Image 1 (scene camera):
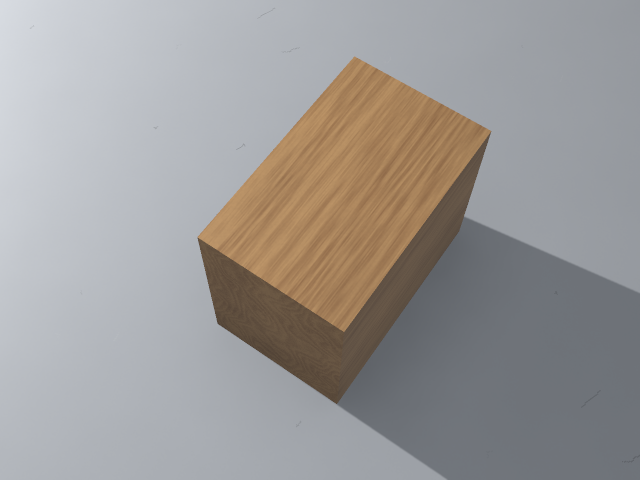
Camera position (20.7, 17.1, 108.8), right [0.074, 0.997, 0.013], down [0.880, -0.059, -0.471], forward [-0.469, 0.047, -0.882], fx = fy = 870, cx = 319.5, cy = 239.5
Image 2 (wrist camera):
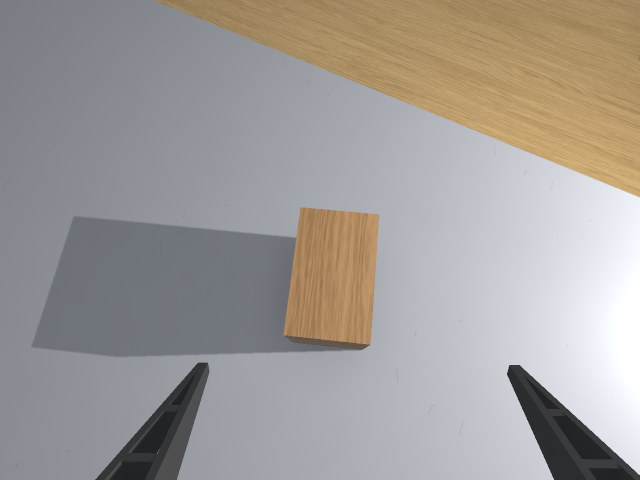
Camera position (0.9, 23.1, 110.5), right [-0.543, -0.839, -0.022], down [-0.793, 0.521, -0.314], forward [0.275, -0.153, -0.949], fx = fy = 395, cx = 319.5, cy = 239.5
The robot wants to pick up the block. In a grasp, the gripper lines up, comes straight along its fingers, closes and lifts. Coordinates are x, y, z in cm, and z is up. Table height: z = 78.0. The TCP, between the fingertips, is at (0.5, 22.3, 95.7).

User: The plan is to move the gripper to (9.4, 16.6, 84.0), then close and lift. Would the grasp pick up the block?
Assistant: Yes

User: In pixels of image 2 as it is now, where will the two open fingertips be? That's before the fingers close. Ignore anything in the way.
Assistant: (266, 215) and (413, 215)

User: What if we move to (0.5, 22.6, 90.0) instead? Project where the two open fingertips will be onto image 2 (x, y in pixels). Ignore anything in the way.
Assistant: (235, 372) and (452, 374)

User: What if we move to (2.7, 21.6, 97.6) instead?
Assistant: (180, 295) and (502, 297)

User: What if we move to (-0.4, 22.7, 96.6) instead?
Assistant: (201, 397) and (525, 400)

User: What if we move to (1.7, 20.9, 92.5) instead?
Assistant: (242, 325) and (480, 327)
